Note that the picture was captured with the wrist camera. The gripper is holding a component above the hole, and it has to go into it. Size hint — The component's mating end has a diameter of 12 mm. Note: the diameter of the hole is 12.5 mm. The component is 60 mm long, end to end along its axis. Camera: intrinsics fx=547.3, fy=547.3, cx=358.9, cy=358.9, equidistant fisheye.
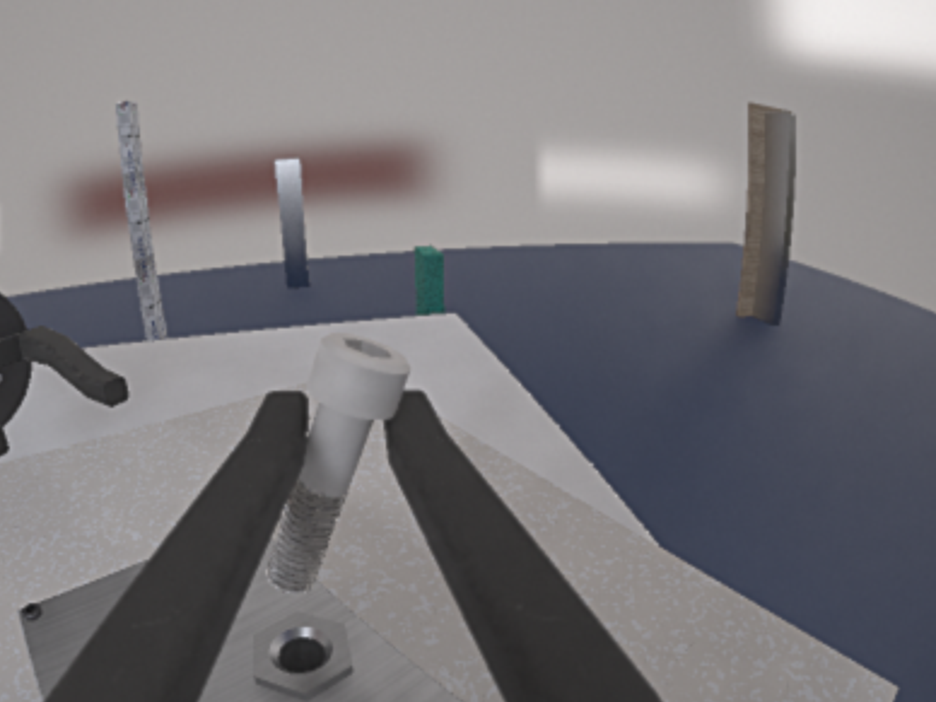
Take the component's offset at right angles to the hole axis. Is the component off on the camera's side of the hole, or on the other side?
the other side
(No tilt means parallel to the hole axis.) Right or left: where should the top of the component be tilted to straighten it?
left
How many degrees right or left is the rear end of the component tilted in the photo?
22° right.
